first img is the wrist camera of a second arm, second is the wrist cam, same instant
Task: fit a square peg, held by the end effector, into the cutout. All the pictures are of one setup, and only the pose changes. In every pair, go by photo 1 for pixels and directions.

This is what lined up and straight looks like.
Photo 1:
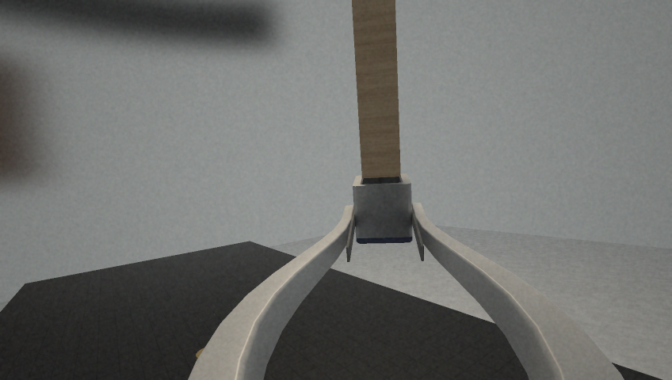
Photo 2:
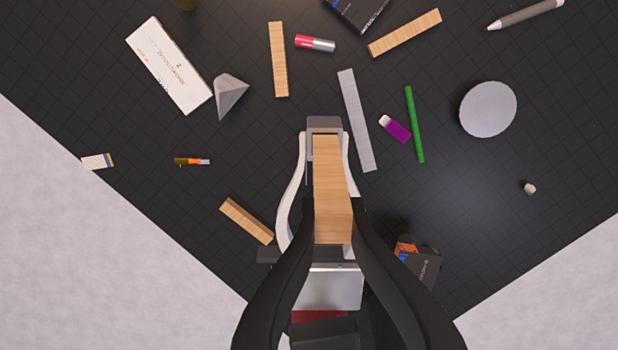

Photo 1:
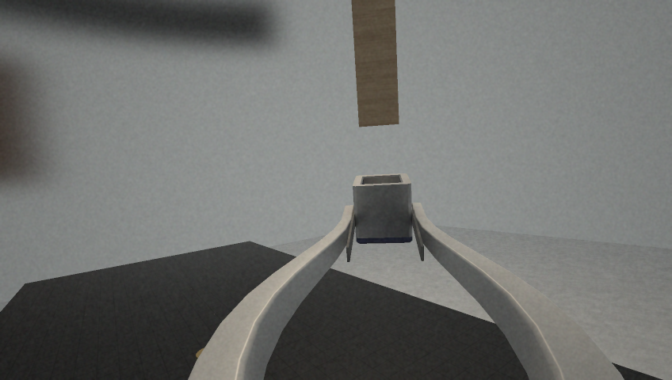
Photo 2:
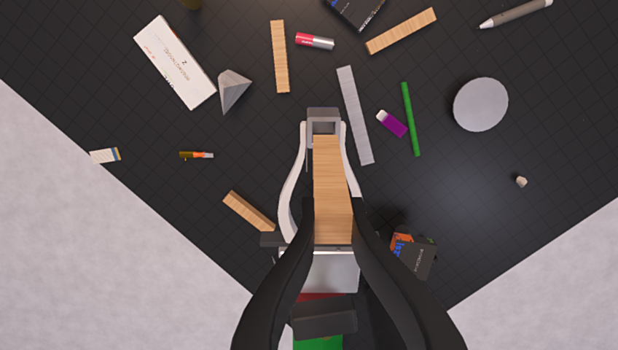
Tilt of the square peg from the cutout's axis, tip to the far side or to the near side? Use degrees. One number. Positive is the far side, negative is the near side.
0
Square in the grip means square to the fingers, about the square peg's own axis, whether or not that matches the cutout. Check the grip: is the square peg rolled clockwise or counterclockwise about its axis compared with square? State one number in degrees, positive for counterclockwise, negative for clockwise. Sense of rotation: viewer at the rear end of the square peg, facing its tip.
0
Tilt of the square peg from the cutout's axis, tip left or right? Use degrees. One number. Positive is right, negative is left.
0
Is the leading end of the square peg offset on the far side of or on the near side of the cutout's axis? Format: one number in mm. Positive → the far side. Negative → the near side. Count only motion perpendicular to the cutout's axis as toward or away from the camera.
0.1
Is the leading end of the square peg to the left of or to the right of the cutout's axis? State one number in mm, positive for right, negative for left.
0.0
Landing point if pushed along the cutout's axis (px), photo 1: [381, 179]
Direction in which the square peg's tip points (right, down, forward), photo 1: [0.08, 0.97, 0.22]

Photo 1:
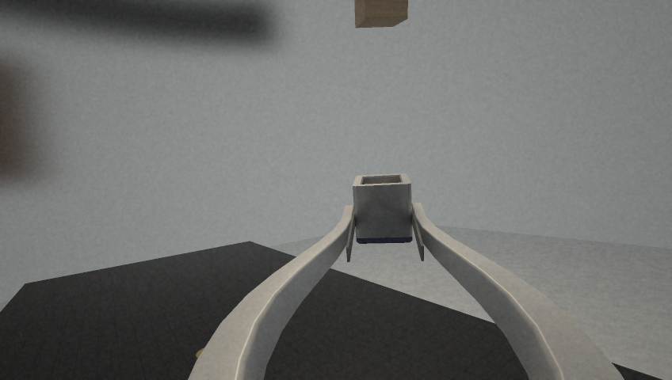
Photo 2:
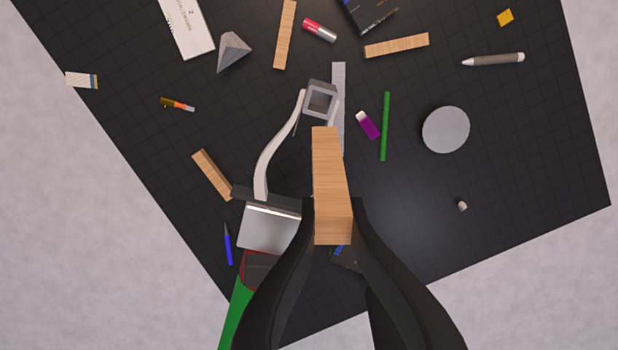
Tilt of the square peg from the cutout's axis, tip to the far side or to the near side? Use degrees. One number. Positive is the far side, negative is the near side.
5
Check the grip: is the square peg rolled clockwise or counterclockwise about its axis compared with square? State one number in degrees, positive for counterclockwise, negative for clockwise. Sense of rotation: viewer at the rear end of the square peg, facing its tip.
0
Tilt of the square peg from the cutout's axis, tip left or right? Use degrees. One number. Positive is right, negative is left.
-2
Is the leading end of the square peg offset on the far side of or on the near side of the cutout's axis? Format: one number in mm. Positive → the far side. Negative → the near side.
-4.8
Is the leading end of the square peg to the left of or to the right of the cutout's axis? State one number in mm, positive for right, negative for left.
2.3
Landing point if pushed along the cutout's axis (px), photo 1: [386, 181]
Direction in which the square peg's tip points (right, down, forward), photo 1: [0.05, 0.95, 0.30]

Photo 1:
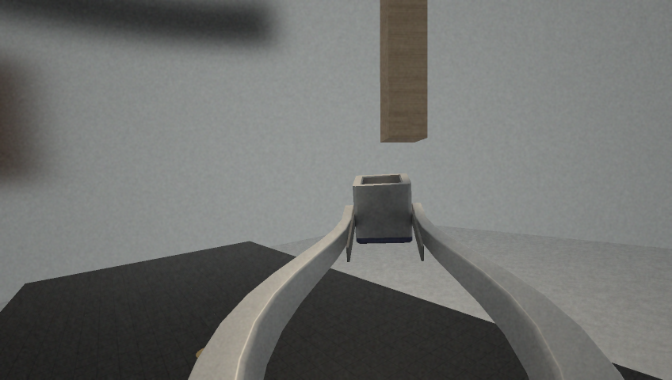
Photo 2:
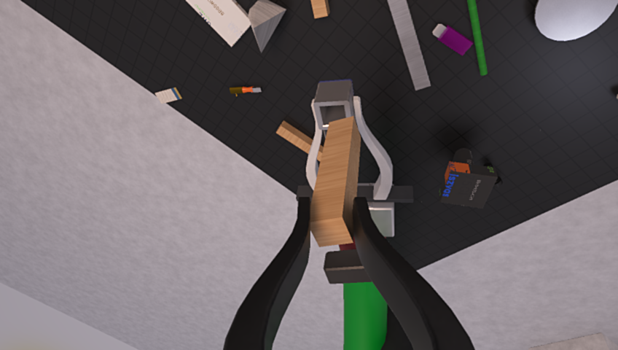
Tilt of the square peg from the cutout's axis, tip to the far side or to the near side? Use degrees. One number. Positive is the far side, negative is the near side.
-11
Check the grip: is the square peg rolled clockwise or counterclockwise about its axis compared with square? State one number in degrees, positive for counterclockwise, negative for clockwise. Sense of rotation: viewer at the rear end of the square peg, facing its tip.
21
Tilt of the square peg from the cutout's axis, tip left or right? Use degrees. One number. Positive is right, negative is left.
-2
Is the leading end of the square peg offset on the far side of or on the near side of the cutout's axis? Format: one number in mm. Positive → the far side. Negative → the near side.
1.9
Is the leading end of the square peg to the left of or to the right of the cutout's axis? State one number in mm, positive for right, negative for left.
10.0
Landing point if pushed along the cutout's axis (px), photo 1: [403, 177]
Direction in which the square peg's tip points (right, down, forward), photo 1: [0.01, 1.00, 0.03]

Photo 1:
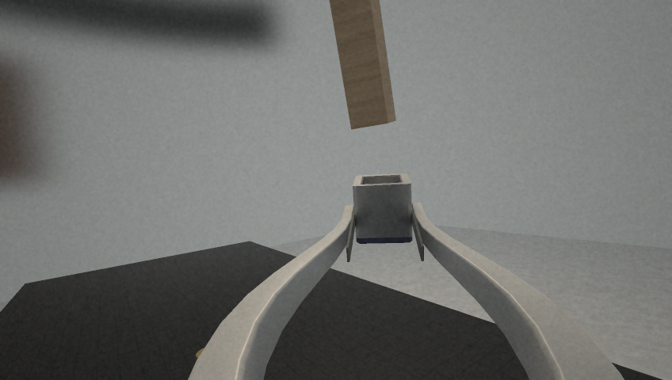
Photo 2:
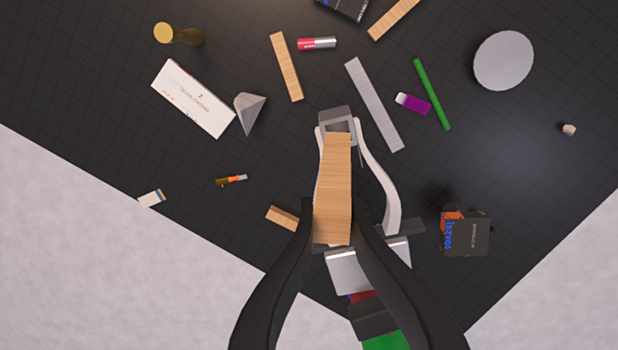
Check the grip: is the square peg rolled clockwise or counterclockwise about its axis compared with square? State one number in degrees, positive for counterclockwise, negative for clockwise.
0
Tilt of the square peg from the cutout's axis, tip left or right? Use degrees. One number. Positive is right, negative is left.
6
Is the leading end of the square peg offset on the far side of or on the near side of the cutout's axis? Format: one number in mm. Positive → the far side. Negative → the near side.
3.3
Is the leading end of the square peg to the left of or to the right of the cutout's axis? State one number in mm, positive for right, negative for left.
-2.0
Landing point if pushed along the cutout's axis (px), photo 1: [376, 178]
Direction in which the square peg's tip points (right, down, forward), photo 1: [0.18, 0.96, 0.21]
